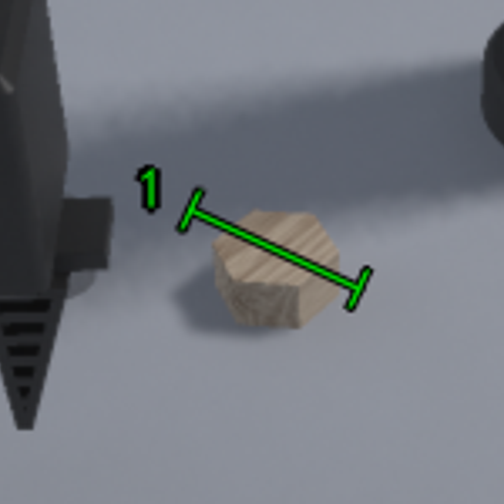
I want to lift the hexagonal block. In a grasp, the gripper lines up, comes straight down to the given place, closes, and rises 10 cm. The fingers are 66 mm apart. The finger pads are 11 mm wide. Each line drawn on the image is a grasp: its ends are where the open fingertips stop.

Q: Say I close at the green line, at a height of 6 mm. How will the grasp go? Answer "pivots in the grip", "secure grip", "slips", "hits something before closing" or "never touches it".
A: secure grip
